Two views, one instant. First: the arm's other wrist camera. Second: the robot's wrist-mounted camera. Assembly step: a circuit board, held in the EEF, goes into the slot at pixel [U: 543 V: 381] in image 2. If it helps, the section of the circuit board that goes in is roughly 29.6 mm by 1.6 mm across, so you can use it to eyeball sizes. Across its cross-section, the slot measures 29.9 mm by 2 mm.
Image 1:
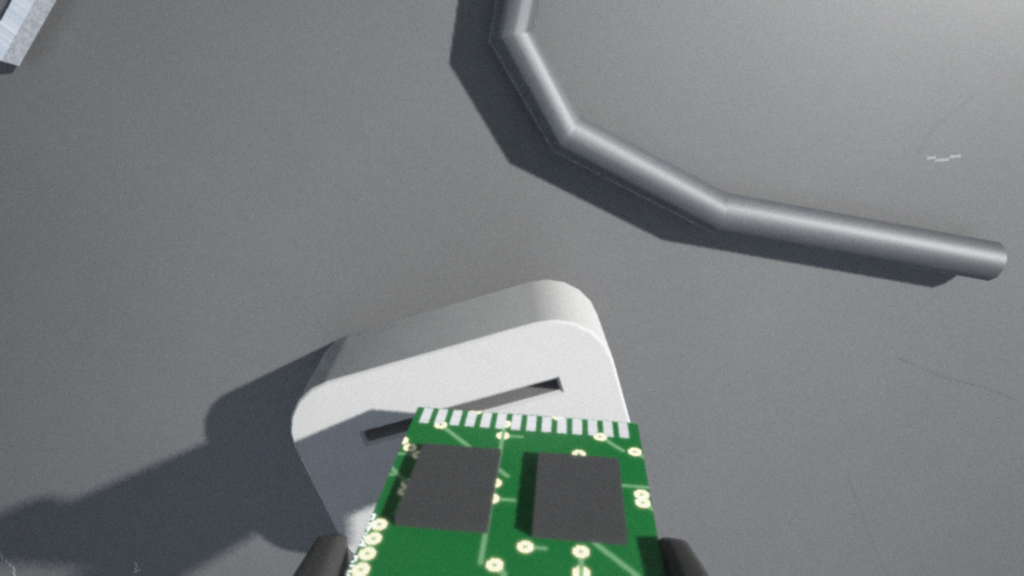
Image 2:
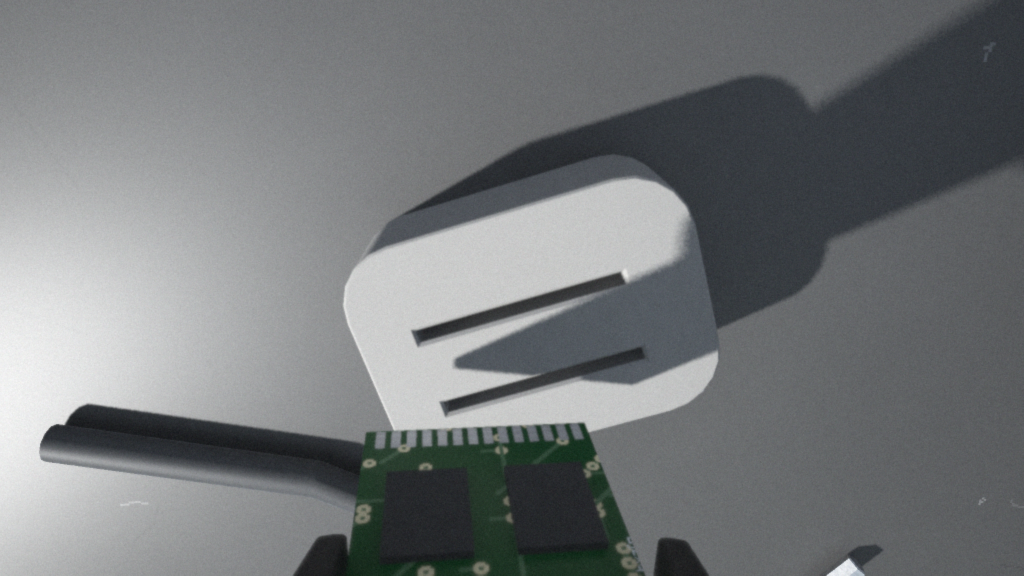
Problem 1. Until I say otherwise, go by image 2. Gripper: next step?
Tilt the circuit board's back end 6 degrees left, pivoting on its leading end. Roll it 19 degrees counterclockwise, as seen from its back end. Move the circuit board 0.9 cm right and 0.3 cm towards the camera. Then guide it straight in.
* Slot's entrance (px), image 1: x=460, y=412
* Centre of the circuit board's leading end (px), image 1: x=526, y=419
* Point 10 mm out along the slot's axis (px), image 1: x=456, y=452
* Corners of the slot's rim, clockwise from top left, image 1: x=362, y=432, x=556, y=379, x=560, y=391, x=367, y=443
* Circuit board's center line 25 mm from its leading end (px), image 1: x=510, y=553
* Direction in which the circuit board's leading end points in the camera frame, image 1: [0.09, -0.34, 0.94]
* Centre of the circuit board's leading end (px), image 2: x=477, y=431
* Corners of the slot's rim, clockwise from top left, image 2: x=443, y=403, x=642, y=348, x=645, y=360, x=447, y=414
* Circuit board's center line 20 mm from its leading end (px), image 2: x=491, y=538
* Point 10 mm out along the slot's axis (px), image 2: x=548, y=419
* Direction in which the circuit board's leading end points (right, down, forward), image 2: [-0.12, -0.38, 0.92]
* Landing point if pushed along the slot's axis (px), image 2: x=478, y=402
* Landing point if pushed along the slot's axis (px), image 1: x=524, y=391
